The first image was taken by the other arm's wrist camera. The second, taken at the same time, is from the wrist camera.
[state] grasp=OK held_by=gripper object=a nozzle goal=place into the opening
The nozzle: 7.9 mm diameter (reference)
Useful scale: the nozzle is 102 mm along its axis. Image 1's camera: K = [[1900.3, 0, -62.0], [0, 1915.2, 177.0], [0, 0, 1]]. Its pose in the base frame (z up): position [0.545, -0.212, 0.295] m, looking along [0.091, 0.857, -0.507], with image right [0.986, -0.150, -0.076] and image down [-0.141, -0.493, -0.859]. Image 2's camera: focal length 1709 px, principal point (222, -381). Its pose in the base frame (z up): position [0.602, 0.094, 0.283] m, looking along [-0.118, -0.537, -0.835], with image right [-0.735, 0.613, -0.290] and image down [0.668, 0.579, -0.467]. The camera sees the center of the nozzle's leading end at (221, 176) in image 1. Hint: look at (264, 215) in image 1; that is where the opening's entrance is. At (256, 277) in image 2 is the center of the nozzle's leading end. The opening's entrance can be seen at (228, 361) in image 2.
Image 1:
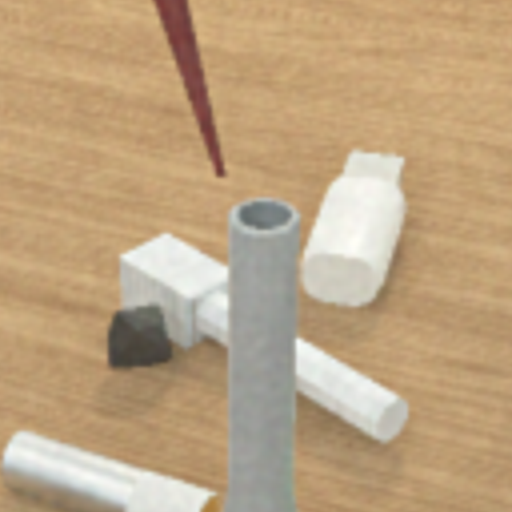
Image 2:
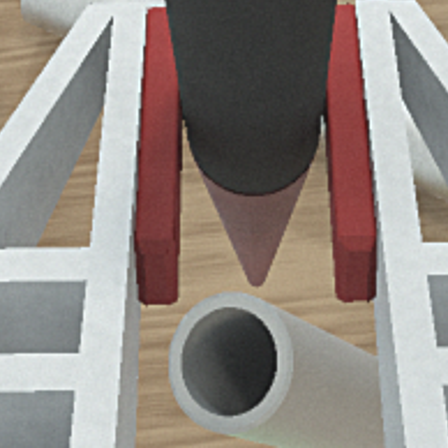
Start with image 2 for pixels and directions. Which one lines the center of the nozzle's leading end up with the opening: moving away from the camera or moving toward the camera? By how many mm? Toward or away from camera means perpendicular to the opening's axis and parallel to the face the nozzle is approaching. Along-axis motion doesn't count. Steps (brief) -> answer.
Image 2: tip at (256, 277), opening at (228, 361)
Image 1: tip at (221, 176), opening at (264, 215)
Let g be the gap along the axis, d the offset away from image 2's camera, and s the offset downward in image 2
s ≈ -7.2 mm
In image 2 it looks -0.2 mm out along the axis: 0.3 g + 0.95 d + 0.07 s = -0.2
In image 1 it looks 6.3 mm out along the axis: 0.85 g - 0.38 d + 0.37 s = 6.3
Solving: g = 9.4 mm, d = -2.6 mm
Final answer: 2.6 mm away
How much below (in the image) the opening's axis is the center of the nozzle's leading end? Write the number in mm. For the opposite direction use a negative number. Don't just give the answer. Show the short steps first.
Tip at (256, 277), opening at (228, 361)
Gap along the axis ≈ 9.4 mm
Pushed straight in, it lands at (284, 292)
Its miss has a component of 85.5 px up in the image
Scale that way ≈ 11.83 px/mm
Offset = 85.5 / 11.83 = 7.2 mm
Final answer: -7.2
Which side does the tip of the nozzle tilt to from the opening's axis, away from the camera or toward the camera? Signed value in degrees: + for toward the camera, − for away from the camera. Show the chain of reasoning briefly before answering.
Tip at (256, 277)
50 mm back along its center line: (253, 143)
If it were straight, that would be at (34, 159)
The difference has a component of 184.7 px toward the camera
At about 15.15 px/mm, that's 184.7 / 15.15 = 12.2 mm
Its back end leans asin(12.2 / 50) = 14° that way, so its tip points away from the camera
Final answer: -14
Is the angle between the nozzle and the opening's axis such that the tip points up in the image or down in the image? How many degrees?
7° down
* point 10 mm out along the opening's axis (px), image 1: (264, 163)
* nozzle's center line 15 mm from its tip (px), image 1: (197, 94)
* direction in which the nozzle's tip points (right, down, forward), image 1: [0.31, 0.88, 0.37]
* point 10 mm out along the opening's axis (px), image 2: (195, 348)
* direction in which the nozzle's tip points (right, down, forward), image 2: [0.02, 0.50, 0.87]
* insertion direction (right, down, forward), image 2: [0.29, 0.47, 0.84]
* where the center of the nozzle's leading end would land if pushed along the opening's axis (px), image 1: (221, 224)
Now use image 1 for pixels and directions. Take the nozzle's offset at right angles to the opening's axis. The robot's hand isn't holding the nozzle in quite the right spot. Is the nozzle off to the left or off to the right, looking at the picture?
It's off to the left.
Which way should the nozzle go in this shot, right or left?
It should go right.
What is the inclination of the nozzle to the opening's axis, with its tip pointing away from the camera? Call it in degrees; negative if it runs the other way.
-6
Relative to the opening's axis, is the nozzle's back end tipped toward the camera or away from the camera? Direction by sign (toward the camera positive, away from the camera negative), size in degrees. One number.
-6
